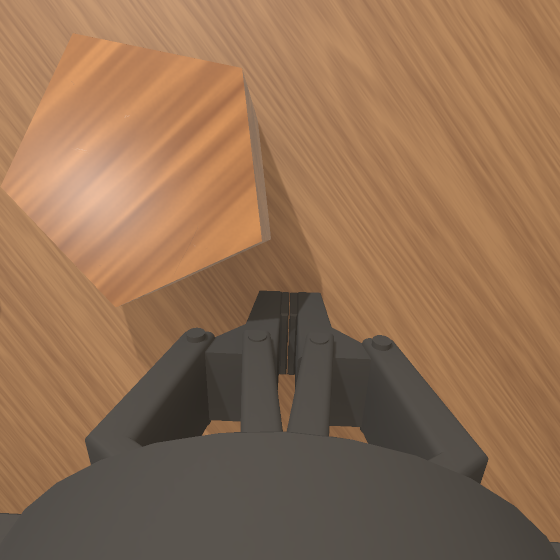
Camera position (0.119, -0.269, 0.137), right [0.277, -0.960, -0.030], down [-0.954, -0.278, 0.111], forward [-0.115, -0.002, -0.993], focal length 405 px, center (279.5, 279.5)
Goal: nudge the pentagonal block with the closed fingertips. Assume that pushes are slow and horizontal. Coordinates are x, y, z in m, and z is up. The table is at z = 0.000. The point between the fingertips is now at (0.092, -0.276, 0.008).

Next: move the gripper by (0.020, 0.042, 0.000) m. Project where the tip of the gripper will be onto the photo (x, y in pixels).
(180, 225)

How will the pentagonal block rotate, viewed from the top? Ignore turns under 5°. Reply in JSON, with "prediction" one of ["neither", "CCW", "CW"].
{"prediction": "CW"}
